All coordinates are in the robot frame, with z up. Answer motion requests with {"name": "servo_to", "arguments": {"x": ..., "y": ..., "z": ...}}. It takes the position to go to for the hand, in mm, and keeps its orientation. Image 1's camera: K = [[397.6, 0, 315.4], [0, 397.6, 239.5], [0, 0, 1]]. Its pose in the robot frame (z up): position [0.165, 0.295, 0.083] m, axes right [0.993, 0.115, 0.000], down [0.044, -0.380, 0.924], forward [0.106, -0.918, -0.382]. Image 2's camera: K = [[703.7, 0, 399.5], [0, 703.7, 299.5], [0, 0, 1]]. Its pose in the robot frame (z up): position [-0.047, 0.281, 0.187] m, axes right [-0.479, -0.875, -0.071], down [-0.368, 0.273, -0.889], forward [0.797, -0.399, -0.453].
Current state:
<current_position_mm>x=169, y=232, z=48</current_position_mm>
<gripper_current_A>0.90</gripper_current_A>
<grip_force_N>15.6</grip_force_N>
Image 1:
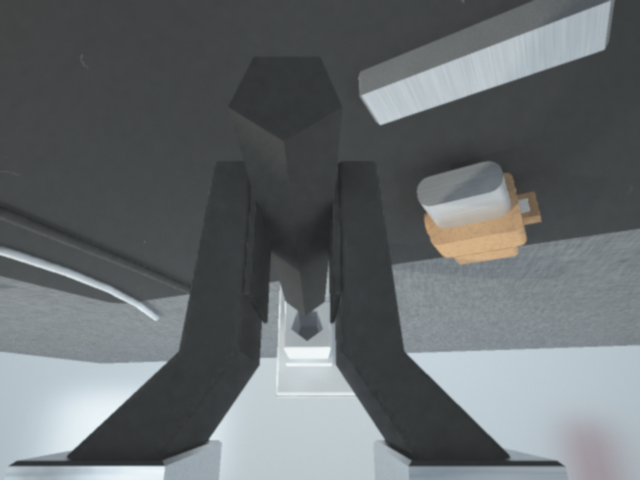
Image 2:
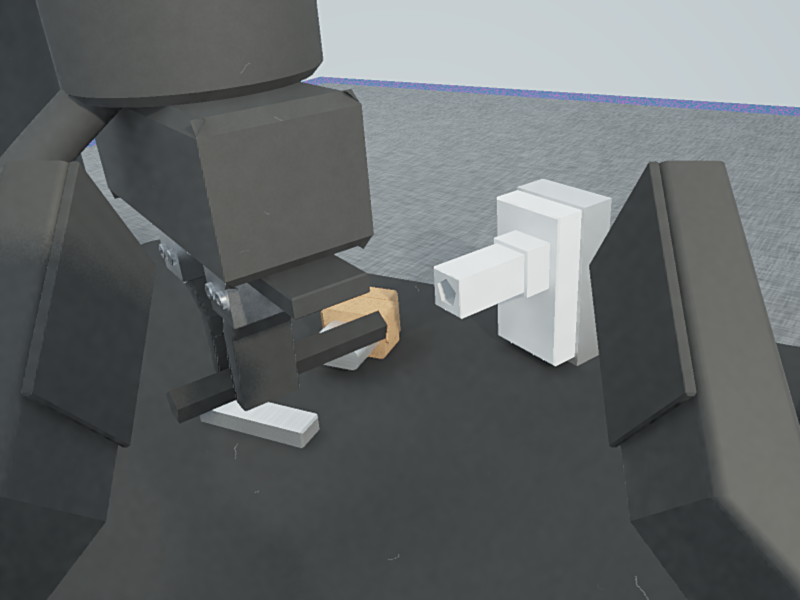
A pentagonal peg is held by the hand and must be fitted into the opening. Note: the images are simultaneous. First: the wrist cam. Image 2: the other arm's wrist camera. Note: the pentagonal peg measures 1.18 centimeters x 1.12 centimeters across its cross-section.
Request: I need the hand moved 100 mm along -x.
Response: {"name": "servo_to", "arguments": {"x": 69, "y": 232, "z": 48}}

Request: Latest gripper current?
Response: 0.90 A

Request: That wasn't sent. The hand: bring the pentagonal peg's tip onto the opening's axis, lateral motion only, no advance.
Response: {"name": "servo_to", "arguments": {"x": 169, "y": 232, "z": 50}}
